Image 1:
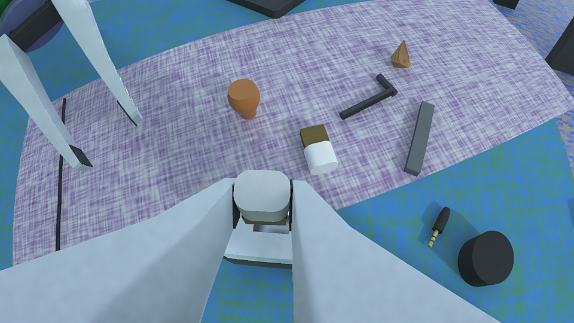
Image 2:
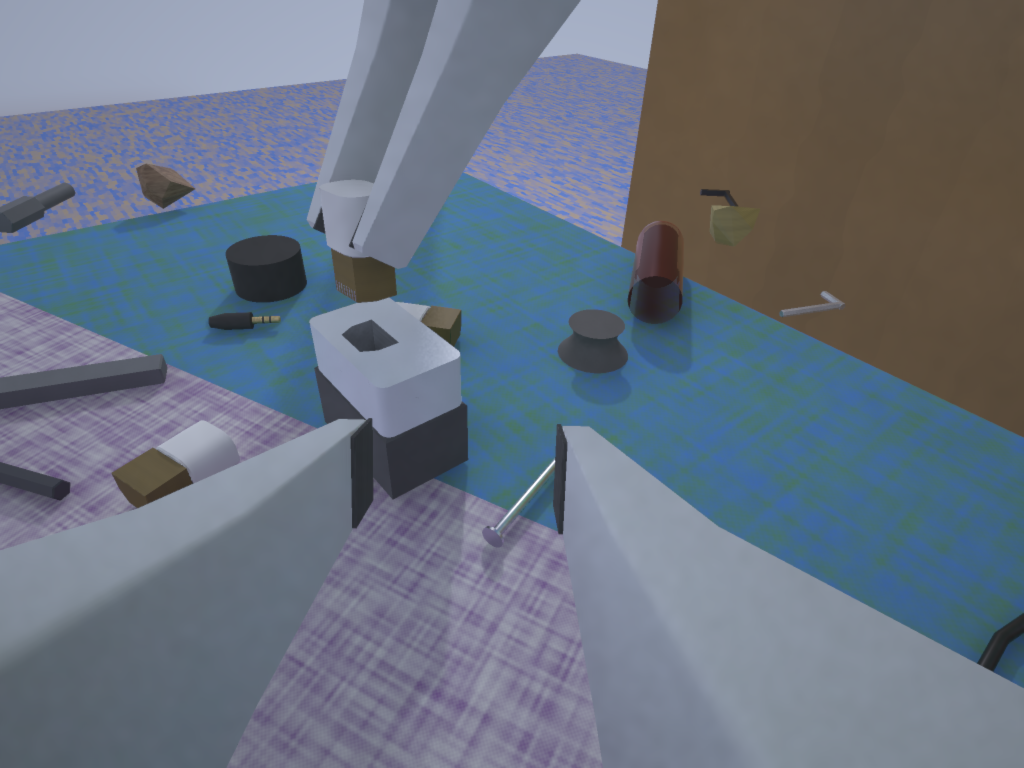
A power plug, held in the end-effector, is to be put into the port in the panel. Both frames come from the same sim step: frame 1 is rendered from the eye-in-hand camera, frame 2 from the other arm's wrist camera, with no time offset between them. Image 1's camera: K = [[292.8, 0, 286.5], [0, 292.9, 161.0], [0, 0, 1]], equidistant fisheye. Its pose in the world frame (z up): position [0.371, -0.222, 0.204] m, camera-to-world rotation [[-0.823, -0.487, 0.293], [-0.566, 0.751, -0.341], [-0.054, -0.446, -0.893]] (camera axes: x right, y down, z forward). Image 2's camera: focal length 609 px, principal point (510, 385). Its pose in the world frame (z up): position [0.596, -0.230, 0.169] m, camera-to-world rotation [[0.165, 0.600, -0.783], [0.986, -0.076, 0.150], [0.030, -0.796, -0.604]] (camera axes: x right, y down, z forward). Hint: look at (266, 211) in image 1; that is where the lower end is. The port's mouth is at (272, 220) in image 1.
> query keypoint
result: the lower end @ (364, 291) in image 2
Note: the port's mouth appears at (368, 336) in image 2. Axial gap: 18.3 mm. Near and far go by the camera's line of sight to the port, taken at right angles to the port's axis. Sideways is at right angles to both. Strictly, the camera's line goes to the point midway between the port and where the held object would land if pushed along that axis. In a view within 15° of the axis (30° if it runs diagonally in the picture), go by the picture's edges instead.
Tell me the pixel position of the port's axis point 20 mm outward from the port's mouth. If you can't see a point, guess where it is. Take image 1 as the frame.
(267, 209)

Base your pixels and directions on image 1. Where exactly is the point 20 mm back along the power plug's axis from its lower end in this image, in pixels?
(263, 200)

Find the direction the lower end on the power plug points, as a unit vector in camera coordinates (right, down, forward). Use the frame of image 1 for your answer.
[-0.02, 0.39, 0.92]

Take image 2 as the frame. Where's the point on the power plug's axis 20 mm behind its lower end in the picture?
(357, 233)

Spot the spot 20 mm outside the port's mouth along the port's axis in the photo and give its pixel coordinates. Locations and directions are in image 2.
(361, 286)

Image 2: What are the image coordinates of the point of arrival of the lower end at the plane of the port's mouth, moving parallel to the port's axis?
(370, 337)

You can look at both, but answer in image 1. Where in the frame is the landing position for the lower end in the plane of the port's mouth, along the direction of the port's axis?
(270, 221)

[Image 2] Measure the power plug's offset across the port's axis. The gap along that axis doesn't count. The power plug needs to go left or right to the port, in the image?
Left

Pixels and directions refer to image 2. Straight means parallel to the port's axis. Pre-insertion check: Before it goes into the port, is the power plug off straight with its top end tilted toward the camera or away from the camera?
Its top end is tilted 5.3° away from the camera.

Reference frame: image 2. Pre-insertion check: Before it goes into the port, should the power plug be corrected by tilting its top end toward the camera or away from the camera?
Its top end should be tilted 5.3° toward the camera.

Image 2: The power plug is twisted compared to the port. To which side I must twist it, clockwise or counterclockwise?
Clockwise

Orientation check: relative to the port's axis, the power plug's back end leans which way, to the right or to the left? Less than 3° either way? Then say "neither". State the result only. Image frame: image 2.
neither

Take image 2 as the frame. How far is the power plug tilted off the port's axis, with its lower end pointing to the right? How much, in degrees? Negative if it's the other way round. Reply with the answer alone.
-0.9
